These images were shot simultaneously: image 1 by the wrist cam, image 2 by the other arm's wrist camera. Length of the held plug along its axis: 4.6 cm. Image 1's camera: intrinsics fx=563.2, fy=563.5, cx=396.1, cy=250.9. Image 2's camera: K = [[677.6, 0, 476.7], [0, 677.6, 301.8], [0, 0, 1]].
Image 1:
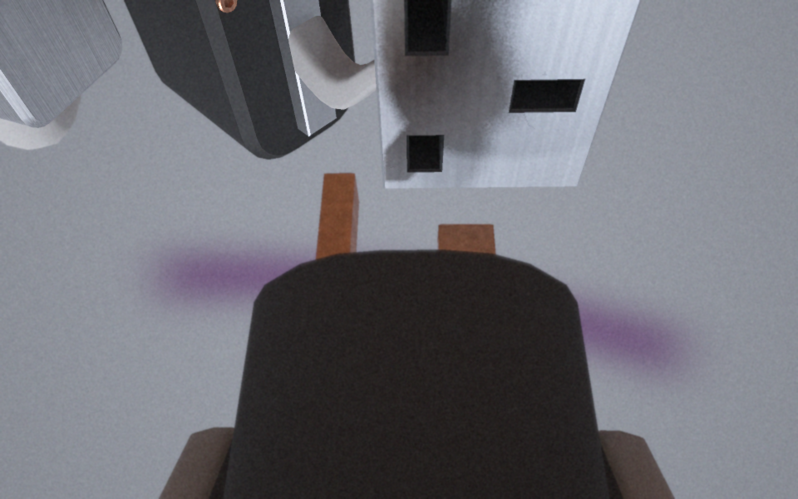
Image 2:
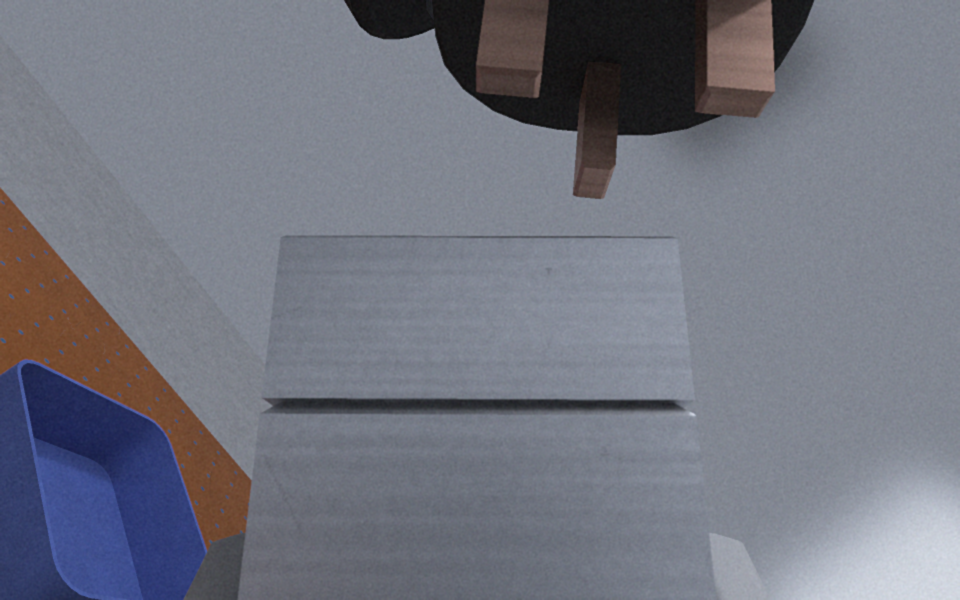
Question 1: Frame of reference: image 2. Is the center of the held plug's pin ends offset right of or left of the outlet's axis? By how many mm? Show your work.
Tip at (603, 149), outlet at (479, 295)
Gap along the axis ≈ 13.0 mm
Pushed straight in, it lands at (610, 256)
Its miss has a component of 132.0 px right
Scale that way ≈ 8.97 px/mm
Offset = 132.0 / 8.97 = 14.7 mm
Final answer: right, 14.7 mm
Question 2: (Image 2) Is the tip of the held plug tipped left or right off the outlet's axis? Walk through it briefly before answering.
Tip at (603, 149)
20 mm back along its center line: (611, 7)
If it were straight, that would be at (593, 7)
The difference has a component of 18.1 px right
At about 8.4 px/mm, that's 18.1 / 8.4 = 2.2 mm
Its rear end leans asin(2.2 / 20) = 6° that way, so its tip points left
Final answer: left
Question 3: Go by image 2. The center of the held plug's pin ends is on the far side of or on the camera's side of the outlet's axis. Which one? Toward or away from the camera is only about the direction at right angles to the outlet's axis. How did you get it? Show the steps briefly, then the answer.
Image 2: tip at (603, 149), outlet at (479, 295)
Image 1: tip at (414, 229), outlet at (492, 97)
Let g be the gap along the axis, d the offset away from image 2's camera, and s the offset to the right in image 2
s ≈ 14.7 mm
In image 2 it looks 16.2 mm out along the axis: 0.93 g - 0.36 d + 0.03 s = 16.2
In image 1 it looks -14.0 mm across the axis (right is positive): 0.95 d - 0.31 s = -14.0
Solving: g = 13.1 mm, d = -9.9 mm
Final answer: camera's side
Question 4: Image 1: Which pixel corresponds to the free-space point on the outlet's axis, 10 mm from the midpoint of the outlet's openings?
(499, 146)
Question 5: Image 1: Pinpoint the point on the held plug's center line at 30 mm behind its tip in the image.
(414, 436)
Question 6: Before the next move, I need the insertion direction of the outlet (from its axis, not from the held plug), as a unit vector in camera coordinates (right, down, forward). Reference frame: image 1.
[0.01, -0.81, 0.59]
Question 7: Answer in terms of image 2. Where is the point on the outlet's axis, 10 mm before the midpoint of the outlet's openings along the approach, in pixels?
(479, 220)
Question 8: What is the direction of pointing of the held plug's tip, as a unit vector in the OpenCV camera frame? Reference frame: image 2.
[-0.11, 0.93, -0.34]
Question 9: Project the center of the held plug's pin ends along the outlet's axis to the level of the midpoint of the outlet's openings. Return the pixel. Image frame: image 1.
(413, 166)
